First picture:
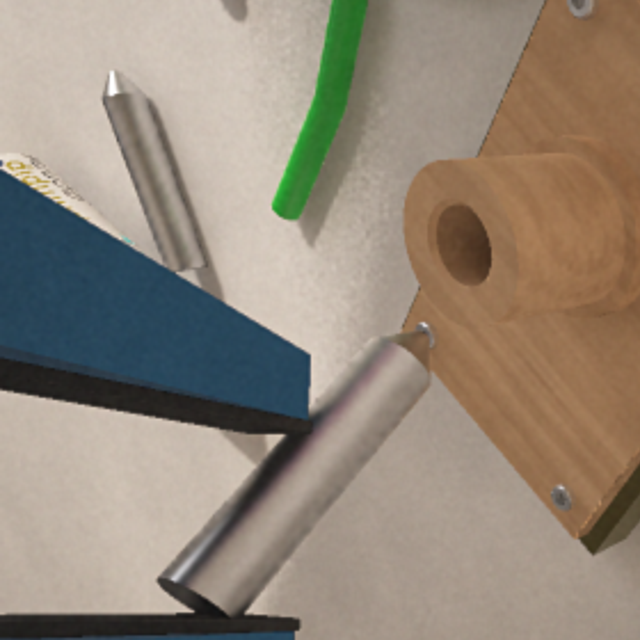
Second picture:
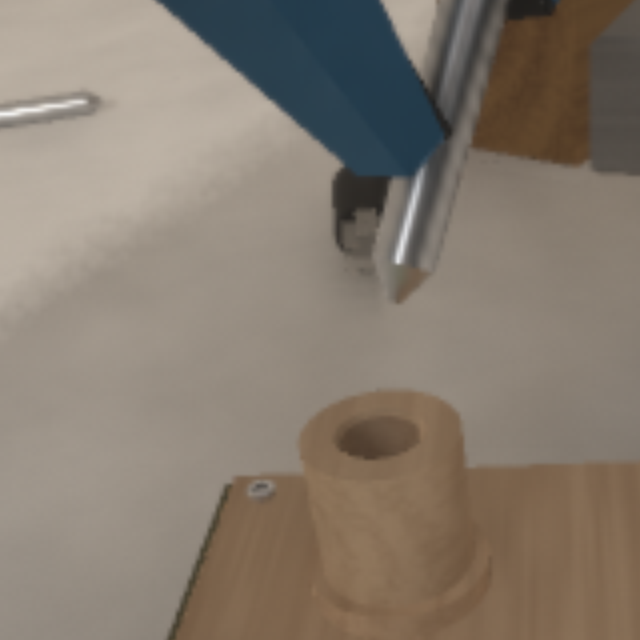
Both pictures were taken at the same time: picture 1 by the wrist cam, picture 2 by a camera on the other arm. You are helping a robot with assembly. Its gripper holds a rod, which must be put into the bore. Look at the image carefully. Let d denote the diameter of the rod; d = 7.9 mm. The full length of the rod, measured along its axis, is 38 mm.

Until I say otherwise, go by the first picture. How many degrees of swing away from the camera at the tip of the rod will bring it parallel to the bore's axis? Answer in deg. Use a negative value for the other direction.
+2

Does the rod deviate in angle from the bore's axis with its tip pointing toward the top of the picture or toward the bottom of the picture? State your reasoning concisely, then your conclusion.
Tip at [422, 336]
30 mm back along its center line: [252, 536]
If it were straight, that would be at [156, 396]
The difference has a component of 161.8 px toward the bottom of the picture
At about 10.71 px/mm, that's 161.8 / 10.71 = 15.1 mm
Its back end leans asin(15.1 / 30) = 30° that way, so its tip points toward the top of the picture
Answer: up

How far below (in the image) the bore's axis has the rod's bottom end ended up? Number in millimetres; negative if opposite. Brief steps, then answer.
Tip at [422, 336], bore at [459, 246]
Gap along the axis ≈ 12.3 mm
Pushed straight in, it lands at [503, 318]
Its miss has a component of 78.8 px toward the bottom of the picture
Scale that way ≈ 8.52 px/mm
Offset = 78.8 / 8.52 = 9.2 mm
Answer: +9.2

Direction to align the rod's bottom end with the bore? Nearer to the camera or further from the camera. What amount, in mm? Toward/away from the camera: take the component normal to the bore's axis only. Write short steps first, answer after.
The first picture: tip at [422, 336], bore at [459, 246]
The second picture: tip at [393, 301], bore at [379, 432]
Let g be the gap along the axis, d the offset away from the first picture's camera, and s the offset downward in the first picture
s ≈ 9.2 mm
In the first picture it looks 6.3 mm out along the axis: 0.77 g + 0.64 d - 0.03 s = 6.3
In the second picture it looks 15.5 mm out along the axis: 0.84 g - 0.4 d + 0.35 s = 15.5
Solving: g = 12.4 mm, d = -4.6 mm
Answer: 4.6 mm further
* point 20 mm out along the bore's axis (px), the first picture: [314, 268]
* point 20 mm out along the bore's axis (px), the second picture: [357, 282]
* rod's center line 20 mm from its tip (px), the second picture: [438, 133]
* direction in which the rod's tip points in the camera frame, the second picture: [-0.26, 0.92, 0.28]
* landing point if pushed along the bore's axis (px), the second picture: [404, 389]
